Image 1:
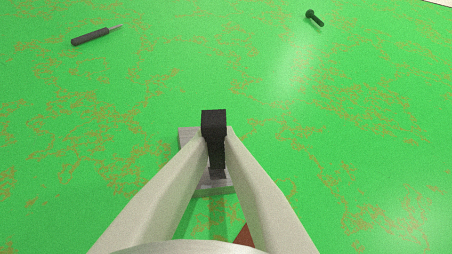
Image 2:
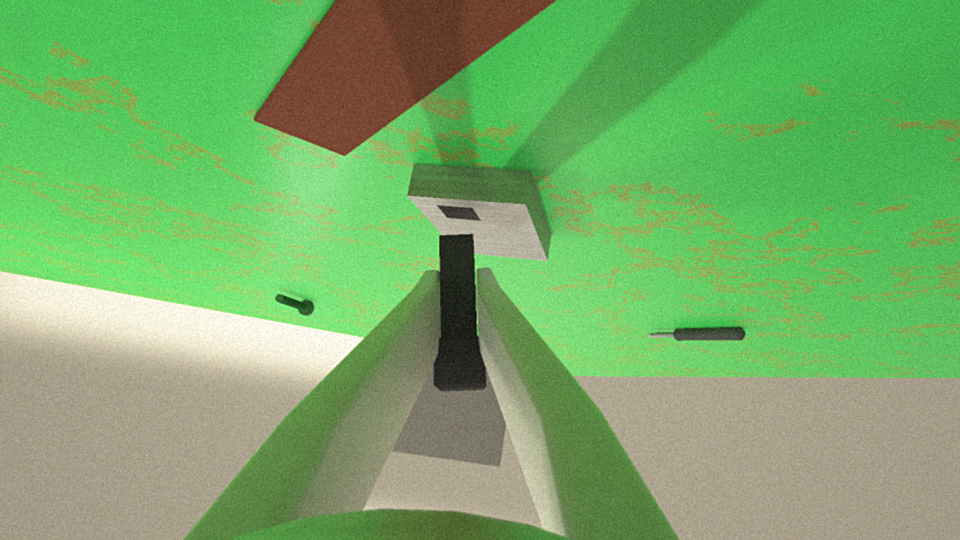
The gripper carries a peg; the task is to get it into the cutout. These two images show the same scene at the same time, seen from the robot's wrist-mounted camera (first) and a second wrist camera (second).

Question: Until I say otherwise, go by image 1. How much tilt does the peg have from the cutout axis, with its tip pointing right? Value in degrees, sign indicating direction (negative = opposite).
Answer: +11
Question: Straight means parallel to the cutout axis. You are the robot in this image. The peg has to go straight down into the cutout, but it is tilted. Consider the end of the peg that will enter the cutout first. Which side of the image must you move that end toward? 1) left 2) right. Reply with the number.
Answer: 1
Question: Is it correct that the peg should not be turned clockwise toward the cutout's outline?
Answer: Yes
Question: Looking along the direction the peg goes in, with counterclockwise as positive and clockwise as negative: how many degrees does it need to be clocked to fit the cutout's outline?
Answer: 12°
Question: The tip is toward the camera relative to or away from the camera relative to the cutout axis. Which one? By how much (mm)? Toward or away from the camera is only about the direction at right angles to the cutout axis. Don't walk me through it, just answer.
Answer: away, 2 mm
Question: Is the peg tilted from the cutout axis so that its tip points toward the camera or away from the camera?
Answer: away
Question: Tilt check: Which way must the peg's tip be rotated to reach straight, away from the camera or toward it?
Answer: The tip must be rotated 5° toward the camera.
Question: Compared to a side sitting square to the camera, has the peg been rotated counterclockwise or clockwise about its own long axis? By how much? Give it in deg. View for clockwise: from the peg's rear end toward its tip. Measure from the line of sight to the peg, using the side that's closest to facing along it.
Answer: clockwise, 4°
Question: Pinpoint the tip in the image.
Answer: (217, 163)
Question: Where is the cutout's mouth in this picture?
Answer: (217, 172)
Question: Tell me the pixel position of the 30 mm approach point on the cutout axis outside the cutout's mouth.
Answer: (223, 144)
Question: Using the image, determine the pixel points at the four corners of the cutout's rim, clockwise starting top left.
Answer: (207, 166), (222, 165), (226, 178), (210, 180)
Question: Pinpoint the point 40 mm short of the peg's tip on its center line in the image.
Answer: (214, 123)
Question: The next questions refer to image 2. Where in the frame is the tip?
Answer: (457, 239)
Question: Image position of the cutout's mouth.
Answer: (459, 213)
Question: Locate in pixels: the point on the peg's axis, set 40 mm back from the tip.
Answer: (460, 370)
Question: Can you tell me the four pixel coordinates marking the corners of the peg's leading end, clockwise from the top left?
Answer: (438, 234), (473, 233), (474, 244), (441, 245)
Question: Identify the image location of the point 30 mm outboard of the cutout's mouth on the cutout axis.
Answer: (442, 308)
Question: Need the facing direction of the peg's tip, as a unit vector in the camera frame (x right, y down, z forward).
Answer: [-0.04, -0.96, 0.27]
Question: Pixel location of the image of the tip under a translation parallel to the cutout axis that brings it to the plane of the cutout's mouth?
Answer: (461, 215)
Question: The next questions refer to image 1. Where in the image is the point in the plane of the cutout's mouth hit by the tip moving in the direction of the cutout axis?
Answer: (216, 169)
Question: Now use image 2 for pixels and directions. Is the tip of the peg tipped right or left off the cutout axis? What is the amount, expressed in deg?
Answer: left, 11°
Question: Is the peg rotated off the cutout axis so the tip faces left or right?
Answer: left
